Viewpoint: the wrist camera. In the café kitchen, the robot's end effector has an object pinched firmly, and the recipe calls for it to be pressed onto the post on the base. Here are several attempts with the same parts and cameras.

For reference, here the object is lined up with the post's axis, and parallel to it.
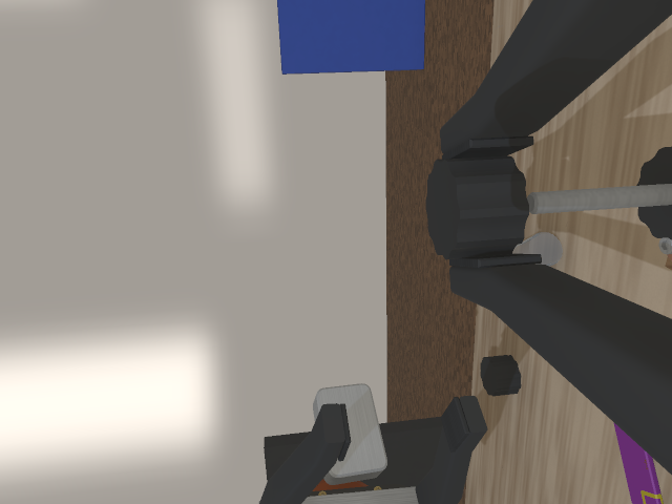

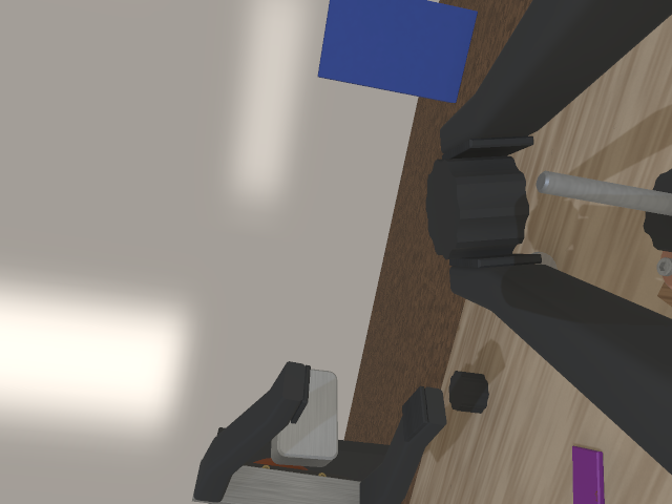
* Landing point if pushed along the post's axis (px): (532, 210)

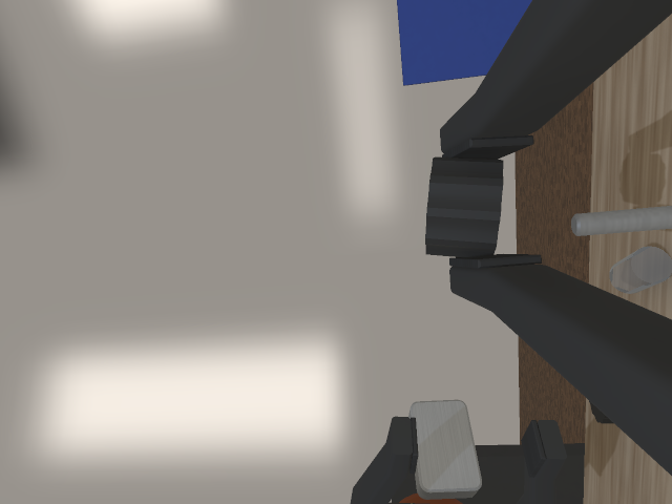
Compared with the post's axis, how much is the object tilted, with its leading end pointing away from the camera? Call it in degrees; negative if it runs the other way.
-6
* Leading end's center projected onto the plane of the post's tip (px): (576, 202)
